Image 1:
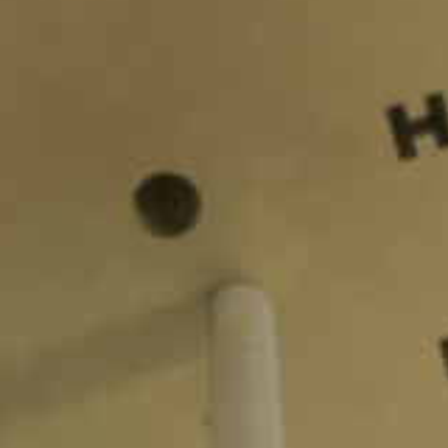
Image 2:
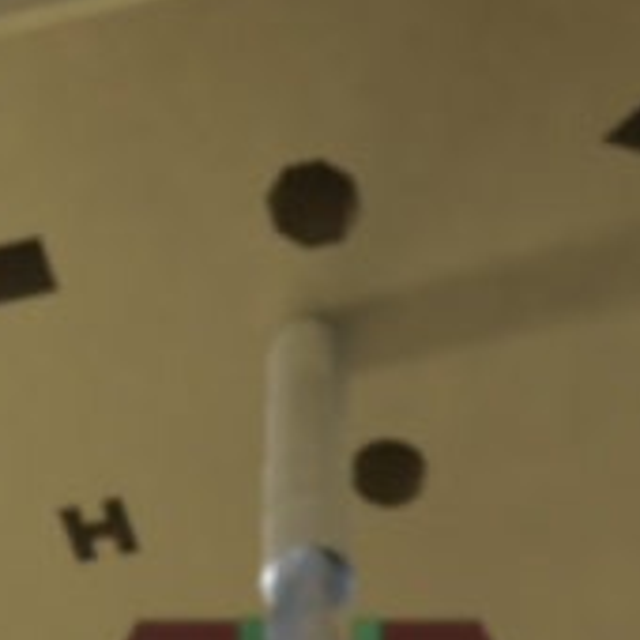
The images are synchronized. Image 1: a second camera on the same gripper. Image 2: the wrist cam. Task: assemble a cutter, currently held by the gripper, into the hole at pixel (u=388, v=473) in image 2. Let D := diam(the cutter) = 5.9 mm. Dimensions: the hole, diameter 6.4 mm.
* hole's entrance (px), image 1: (166,205)
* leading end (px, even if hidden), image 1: (240,310)
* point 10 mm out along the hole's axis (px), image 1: (169,244)
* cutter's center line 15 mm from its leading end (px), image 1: (243,389)
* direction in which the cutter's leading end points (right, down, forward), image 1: [-0.04, -0.41, 0.91]
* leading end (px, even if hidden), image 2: (308,353)
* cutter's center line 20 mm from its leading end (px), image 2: (308,477)
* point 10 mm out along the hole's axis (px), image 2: (384,543)
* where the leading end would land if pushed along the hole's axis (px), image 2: (309,350)
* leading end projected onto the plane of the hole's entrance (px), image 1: (239,309)

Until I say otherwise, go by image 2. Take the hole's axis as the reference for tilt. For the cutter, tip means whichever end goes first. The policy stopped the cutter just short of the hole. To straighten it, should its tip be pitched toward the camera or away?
Its tip should be pitched toward the camera.

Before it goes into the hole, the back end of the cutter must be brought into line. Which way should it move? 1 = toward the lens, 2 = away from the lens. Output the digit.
2

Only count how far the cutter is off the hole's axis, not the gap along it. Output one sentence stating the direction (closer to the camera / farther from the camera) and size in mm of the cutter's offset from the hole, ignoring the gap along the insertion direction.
The cutter is 10.2 mm closer to the camera.

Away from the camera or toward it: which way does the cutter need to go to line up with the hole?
away

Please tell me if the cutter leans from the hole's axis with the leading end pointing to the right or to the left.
left

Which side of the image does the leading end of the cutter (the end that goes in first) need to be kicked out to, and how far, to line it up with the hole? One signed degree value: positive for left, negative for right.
-3°

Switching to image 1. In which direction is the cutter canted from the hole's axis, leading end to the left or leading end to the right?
right

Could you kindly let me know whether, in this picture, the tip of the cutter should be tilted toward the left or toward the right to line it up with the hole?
The tip should be tilted toward the left.
